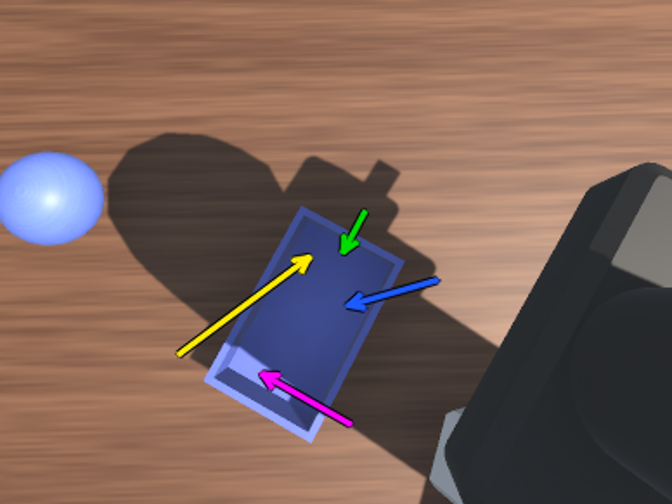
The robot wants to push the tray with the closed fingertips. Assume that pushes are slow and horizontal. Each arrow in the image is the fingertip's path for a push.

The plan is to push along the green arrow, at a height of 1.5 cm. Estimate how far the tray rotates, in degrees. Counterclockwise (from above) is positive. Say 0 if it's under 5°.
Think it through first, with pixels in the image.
The push goes from (364, 212) to (343, 251).
In the image, it goes mostly down.
The center of mass is at (309, 316).
The push's line passes through the center of mass.
Pushing down, through the center of mass, slides it with almost no turn.
Answer: 0
